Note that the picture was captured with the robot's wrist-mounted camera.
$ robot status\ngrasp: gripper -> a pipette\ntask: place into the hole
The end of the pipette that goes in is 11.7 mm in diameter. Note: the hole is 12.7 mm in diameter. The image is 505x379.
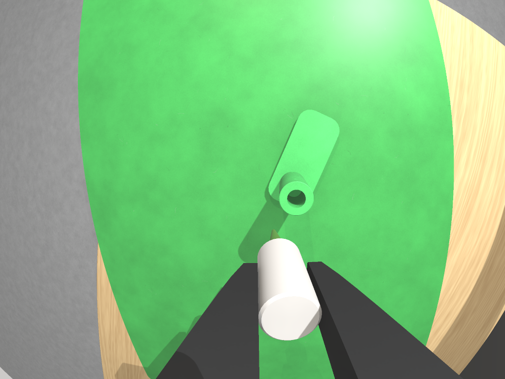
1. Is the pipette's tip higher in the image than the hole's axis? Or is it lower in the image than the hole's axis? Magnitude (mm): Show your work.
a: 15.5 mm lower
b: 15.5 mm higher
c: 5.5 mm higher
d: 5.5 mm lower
Leading end at (273, 231), hole at (296, 198)
Gap along the axis ≈ 22.5 mm
Pushed straight in, it lands at (274, 220)
Its miss has a component of 22.0 px toward the bottom of the picture
Scale that way ≈ 1.42 px/mm
Offset = 22.0 / 1.42 = 15.5 mm
Answer: a

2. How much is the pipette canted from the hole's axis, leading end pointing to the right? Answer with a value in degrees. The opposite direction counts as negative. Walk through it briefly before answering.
Leading end at (273, 231)
50 mm back along its center line: (281, 269)
If it were straight, that would be at (269, 268)
The difference has a component of 11.2 px to the right
At about 2.33 px/mm, that's 11.2 / 2.33 = 4.8 mm
Its rear end leans asin(4.8 / 50) = 6° that way, so its leading end points to the left
Answer: -6

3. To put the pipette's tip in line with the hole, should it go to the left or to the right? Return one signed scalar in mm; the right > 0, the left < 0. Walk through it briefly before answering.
Leading end at (273, 231), hole at (296, 198)
Gap along the axis ≈ 22.5 mm
Pushed straight in, it lands at (274, 220)
Its miss has a component of 21.3 px to the left
Scale that way ≈ 1.46 px/mm
Offset = 21.3 / 1.46 = 14.6 mm
Answer: 14.6

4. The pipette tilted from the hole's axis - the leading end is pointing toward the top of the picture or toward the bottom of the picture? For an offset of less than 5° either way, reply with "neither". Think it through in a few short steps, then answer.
Leading end at (273, 231)
50 mm back along its center line: (281, 269)
If it were straight, that would be at (269, 268)
The difference has a component of 0.5 px toward the bottom of the picture
At about 2.04 px/mm, that's 0.5 / 2.04 = 0.2 mm
Its rear end leans asin(0.2 / 50) = 0° that way
Answer: neither
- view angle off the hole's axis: 12°
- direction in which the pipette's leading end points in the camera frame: [0.00, -0.18, 0.98]
